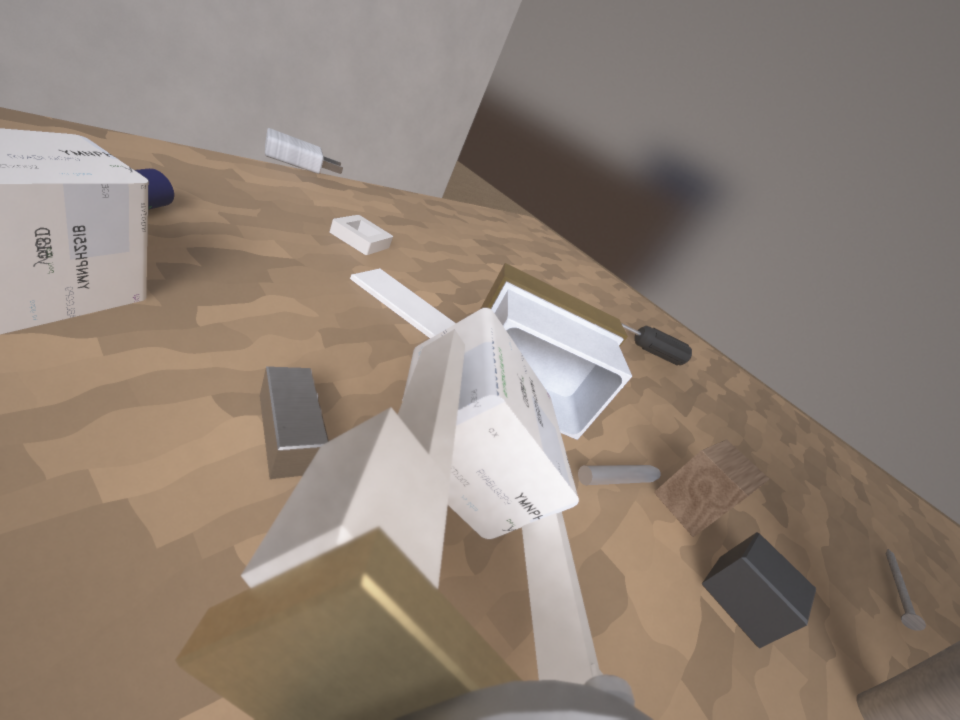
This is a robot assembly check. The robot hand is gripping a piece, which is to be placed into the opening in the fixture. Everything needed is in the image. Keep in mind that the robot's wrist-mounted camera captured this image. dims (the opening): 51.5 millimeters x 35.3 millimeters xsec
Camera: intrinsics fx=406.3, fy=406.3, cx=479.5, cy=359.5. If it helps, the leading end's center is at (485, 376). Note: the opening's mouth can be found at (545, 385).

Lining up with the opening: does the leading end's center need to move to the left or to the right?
right

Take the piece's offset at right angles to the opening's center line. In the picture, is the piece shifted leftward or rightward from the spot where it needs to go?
It's shifted leftward.

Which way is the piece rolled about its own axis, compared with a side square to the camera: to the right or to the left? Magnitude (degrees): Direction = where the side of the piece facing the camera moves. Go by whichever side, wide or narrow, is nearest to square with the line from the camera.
29 deg left

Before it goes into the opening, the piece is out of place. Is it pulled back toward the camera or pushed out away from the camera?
Pulled back

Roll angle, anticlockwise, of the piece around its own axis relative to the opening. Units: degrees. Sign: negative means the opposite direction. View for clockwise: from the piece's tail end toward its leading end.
-32

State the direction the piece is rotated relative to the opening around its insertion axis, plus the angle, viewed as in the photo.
clockwise, 32°

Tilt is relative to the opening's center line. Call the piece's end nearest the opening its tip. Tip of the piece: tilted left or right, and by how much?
Left by 5°

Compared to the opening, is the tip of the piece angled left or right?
Left.

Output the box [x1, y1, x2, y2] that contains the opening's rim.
[469, 323, 626, 436]

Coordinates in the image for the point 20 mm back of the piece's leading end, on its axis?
(486, 410)

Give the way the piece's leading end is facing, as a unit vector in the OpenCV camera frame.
[-0.02, -0.54, 0.84]

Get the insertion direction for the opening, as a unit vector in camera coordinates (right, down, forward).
[0.06, -0.54, 0.84]

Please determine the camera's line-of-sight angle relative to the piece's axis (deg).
35

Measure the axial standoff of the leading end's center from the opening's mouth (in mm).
6

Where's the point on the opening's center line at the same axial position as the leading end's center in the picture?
(546, 394)

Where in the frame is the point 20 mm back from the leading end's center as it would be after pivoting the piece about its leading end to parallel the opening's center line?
(481, 410)
